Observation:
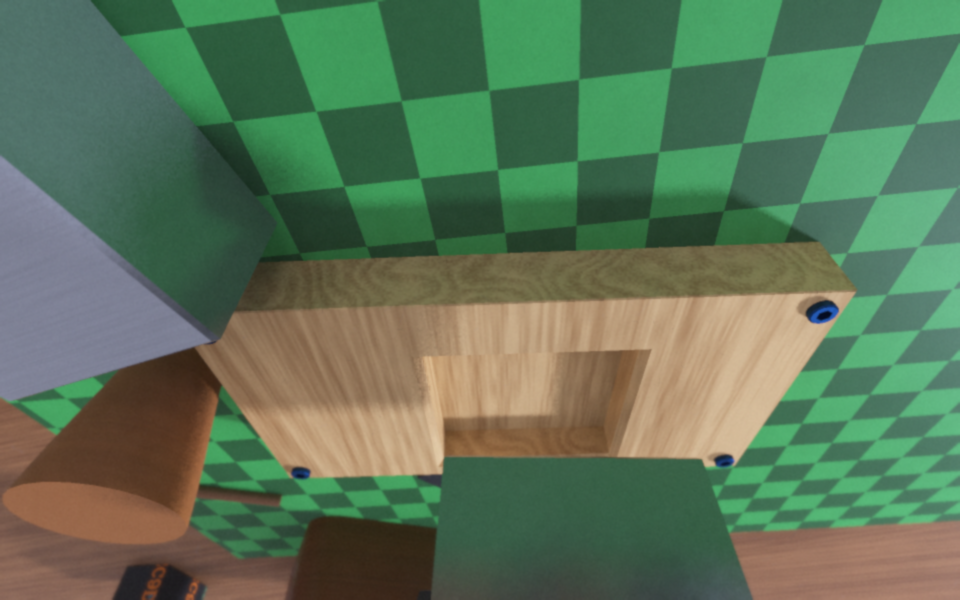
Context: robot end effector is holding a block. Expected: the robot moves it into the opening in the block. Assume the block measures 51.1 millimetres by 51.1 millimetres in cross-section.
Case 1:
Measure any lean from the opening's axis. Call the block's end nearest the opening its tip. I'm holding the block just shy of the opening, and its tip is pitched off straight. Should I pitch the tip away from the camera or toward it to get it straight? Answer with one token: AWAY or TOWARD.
TOWARD
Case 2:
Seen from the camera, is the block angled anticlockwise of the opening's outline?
No
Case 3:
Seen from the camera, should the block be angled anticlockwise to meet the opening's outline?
Yes
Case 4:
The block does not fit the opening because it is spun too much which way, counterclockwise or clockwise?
clockwise
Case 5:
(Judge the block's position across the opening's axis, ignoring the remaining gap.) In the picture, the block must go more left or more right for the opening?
More left
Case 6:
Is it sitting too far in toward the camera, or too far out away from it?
Too far in toward the camera
